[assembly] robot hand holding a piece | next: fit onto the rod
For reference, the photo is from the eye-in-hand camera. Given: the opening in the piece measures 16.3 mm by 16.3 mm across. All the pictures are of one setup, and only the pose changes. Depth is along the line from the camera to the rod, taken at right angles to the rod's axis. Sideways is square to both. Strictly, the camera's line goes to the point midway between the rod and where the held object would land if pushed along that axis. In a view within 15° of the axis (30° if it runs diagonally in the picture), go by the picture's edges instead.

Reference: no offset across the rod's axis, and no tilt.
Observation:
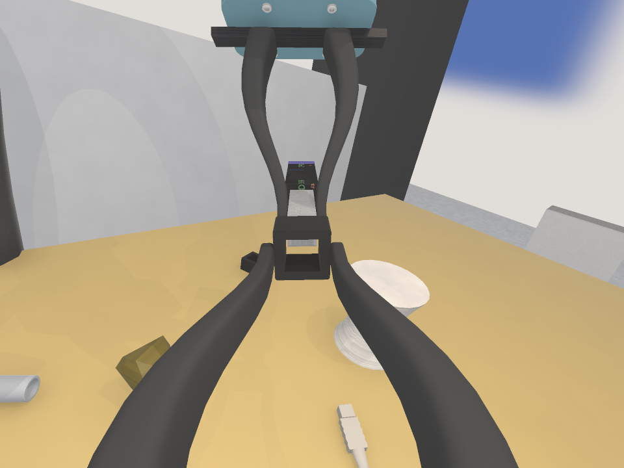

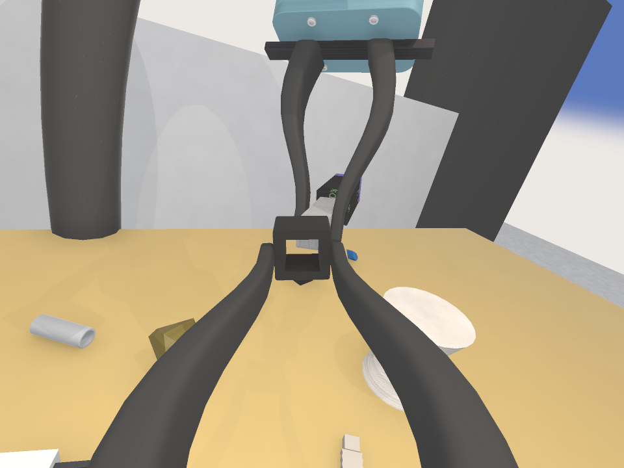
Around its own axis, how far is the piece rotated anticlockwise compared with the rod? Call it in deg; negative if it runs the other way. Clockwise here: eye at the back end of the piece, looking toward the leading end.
2
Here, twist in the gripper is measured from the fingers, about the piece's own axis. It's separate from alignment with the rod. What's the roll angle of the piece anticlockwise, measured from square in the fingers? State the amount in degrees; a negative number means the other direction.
0
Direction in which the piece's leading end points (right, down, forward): [-0.03, -0.42, 0.91]
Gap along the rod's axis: 4.7 mm

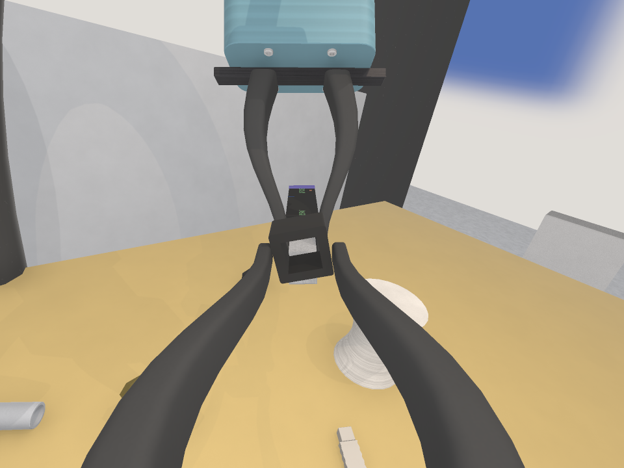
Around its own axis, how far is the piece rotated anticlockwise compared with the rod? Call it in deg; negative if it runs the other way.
10
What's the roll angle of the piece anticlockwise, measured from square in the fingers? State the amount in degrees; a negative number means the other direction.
10
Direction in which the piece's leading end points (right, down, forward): [-0.03, -0.42, 0.91]
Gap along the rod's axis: 0.1 mm

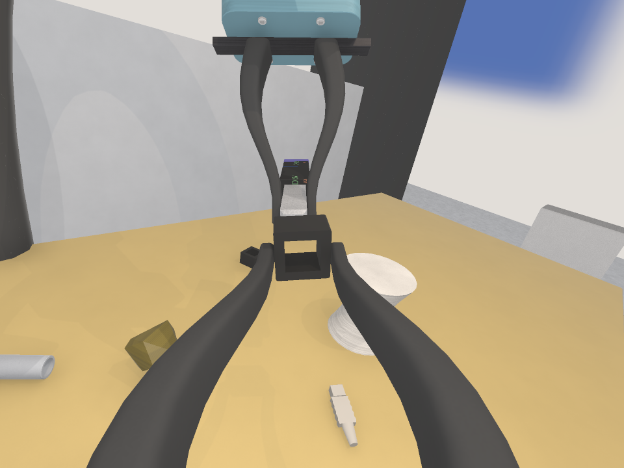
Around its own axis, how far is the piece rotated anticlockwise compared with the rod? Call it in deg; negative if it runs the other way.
0
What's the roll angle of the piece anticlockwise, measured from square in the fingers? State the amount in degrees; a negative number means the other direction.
0
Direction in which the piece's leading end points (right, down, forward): [-0.11, -0.46, 0.88]
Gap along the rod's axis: 25.5 mm

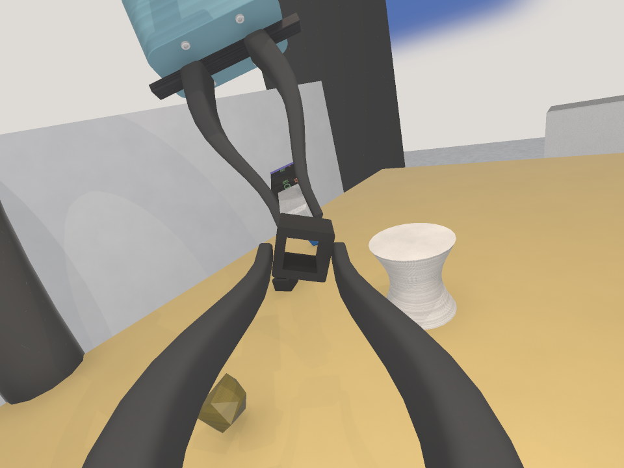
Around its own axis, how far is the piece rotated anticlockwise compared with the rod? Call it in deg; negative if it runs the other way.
-33
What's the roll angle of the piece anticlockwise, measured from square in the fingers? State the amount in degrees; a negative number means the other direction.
-9
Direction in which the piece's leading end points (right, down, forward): [-0.03, -0.42, 0.91]
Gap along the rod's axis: 13.2 mm

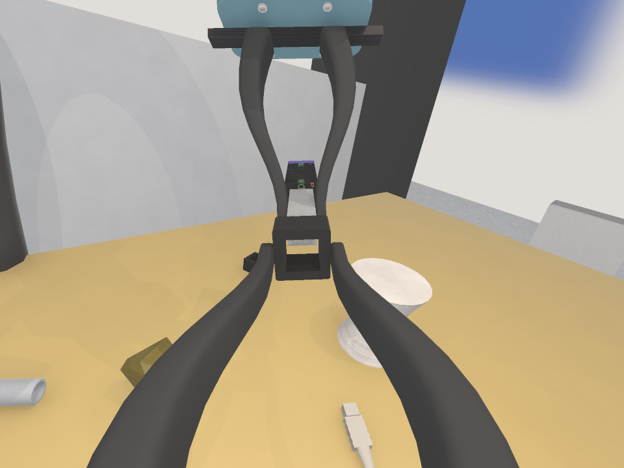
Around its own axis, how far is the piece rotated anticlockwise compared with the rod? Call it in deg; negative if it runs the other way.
0
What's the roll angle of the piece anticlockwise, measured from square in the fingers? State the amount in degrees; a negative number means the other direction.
1
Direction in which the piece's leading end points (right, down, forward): [-0.03, -0.42, 0.91]
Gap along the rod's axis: 5.8 mm

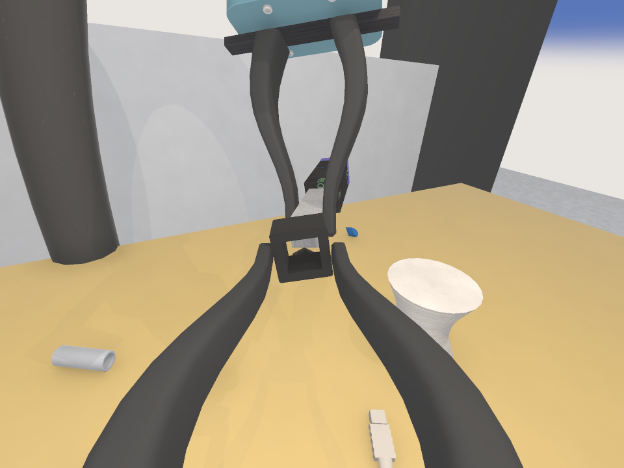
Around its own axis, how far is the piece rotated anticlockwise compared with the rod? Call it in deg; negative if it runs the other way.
1
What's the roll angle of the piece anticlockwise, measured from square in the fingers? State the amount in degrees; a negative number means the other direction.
8
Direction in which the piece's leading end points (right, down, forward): [-0.03, -0.42, 0.91]
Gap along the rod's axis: 3.3 mm

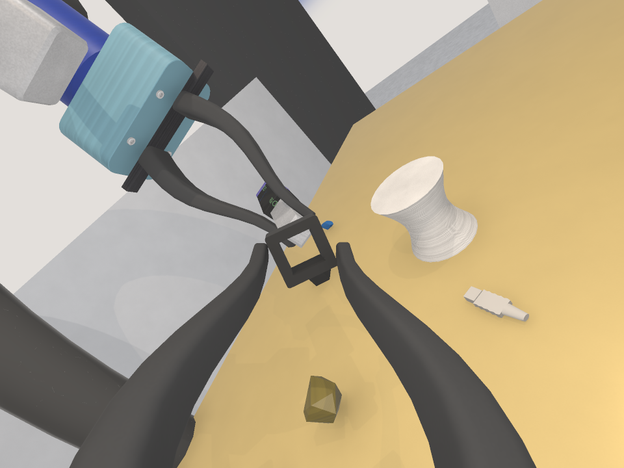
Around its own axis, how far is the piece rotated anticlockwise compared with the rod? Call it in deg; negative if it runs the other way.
-31
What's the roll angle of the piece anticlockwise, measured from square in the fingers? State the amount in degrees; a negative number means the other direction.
24
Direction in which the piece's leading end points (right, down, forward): [-0.12, -0.11, 0.99]
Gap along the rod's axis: 27.1 mm
